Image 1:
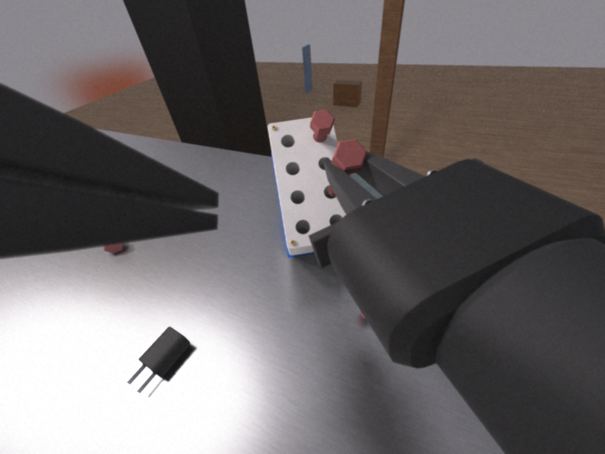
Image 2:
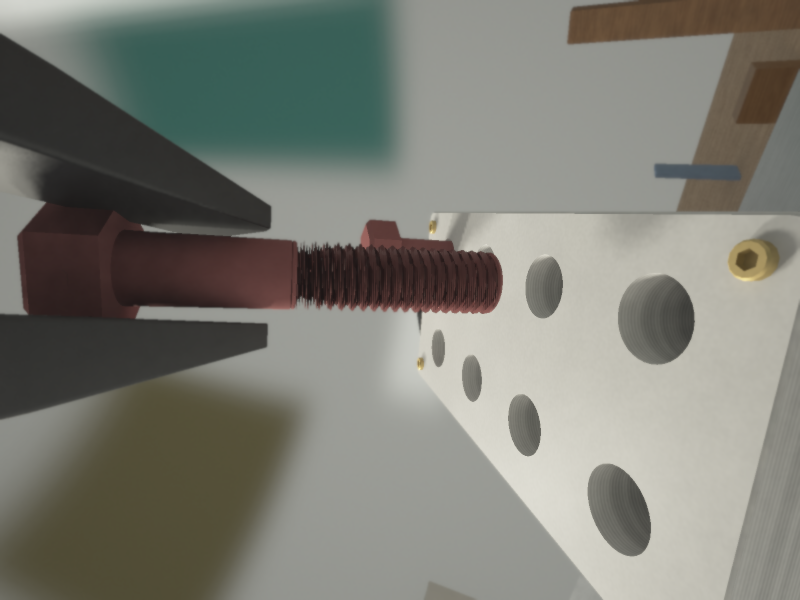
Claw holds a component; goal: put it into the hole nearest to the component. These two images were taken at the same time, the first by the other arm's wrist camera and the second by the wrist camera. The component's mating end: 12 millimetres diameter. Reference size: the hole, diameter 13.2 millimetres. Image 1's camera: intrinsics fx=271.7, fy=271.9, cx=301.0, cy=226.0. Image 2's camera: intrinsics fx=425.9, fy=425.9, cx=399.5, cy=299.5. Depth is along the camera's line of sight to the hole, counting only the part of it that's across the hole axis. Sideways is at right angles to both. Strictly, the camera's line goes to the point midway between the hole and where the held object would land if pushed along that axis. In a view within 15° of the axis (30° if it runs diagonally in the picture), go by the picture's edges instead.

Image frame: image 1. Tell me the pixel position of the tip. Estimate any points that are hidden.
[334, 190]
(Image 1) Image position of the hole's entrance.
[331, 191]
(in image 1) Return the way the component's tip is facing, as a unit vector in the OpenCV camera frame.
[-0.02, 0.19, 0.98]
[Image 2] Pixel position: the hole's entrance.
[542, 286]
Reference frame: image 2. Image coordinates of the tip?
[488, 283]
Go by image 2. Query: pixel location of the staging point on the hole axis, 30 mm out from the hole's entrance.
[402, 280]
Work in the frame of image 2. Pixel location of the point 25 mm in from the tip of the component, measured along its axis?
[358, 277]
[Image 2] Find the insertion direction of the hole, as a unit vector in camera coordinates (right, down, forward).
[0.96, 0.03, 0.26]
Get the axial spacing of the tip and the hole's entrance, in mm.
14
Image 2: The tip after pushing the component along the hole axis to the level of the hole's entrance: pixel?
[553, 285]
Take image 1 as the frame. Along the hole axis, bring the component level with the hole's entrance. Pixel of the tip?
[332, 195]
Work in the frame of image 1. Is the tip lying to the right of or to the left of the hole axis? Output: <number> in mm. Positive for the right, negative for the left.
2
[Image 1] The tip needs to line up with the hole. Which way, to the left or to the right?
Left
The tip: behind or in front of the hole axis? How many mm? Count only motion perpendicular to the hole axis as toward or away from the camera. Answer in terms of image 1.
2 mm in front
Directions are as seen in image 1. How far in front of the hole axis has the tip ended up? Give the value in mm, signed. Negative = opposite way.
2
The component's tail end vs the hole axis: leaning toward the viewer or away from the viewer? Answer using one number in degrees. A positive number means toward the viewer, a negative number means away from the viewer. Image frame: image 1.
0
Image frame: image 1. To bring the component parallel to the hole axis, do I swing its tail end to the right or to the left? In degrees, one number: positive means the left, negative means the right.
0
